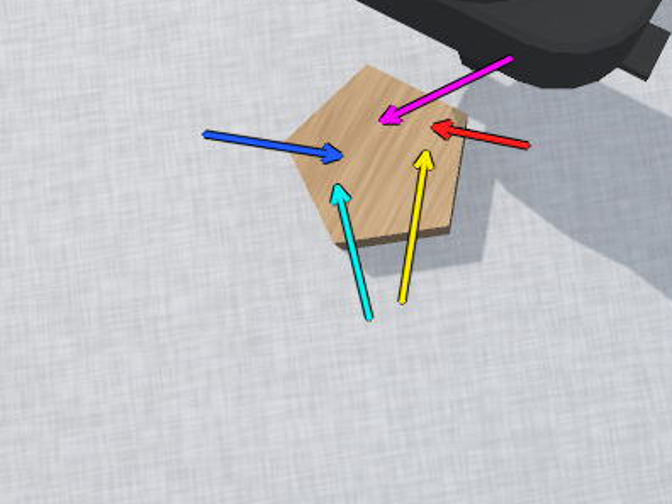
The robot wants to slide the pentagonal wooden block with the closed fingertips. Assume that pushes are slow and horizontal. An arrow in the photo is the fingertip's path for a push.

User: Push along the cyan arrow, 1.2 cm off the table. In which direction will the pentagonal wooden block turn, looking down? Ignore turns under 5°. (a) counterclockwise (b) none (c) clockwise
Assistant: c

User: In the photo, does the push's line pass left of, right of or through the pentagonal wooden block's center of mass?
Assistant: Left of it

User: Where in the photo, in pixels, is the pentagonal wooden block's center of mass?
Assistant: (383, 163)

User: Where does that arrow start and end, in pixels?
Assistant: From (369, 317) to (337, 187)
